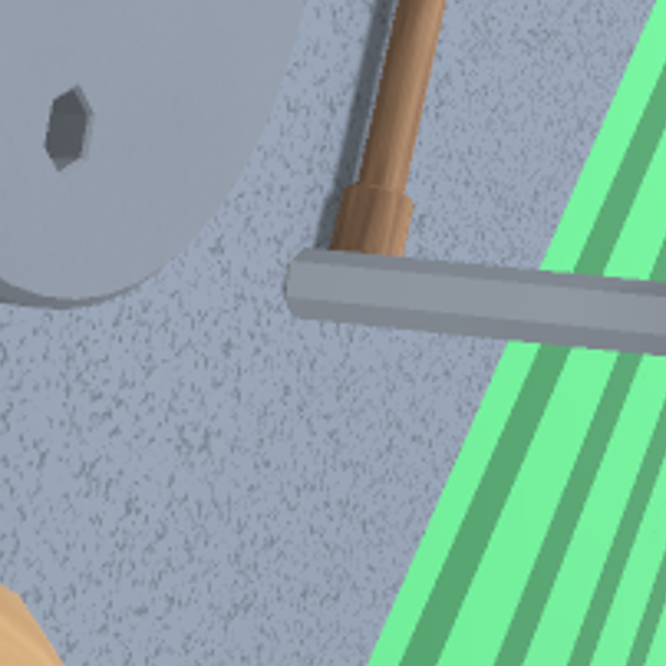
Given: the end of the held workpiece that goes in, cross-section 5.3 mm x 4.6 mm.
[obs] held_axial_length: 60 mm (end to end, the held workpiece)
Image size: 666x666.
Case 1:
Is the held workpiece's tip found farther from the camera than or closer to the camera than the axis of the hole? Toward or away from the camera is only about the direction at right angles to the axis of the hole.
Farther

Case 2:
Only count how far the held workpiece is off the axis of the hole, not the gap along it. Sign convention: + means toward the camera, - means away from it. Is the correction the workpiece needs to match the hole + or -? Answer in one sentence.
The correction is +.

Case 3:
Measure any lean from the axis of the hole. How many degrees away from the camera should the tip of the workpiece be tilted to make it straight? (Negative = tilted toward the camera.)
4°

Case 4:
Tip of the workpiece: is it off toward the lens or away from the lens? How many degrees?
Toward the lens, 4°

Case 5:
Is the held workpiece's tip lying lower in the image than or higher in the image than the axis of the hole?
Lower

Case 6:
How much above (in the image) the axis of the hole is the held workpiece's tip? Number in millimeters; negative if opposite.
-9

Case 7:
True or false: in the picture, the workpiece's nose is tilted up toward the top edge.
False

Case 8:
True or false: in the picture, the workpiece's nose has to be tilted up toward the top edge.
True

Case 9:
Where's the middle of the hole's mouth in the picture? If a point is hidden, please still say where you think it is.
(70, 130)

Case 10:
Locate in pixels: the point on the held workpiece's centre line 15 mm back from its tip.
(490, 301)

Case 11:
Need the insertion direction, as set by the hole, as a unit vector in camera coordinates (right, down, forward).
[-0.95, -0.11, 0.29]

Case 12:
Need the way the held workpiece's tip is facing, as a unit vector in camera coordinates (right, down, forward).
[-0.97, -0.09, 0.23]

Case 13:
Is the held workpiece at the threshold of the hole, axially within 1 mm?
No

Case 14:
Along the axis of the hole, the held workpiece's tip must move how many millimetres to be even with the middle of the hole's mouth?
16 mm

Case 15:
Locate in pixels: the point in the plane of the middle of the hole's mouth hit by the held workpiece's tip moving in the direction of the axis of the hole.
(107, 257)

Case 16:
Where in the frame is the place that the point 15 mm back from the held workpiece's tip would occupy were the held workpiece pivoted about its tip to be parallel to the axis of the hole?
(485, 307)
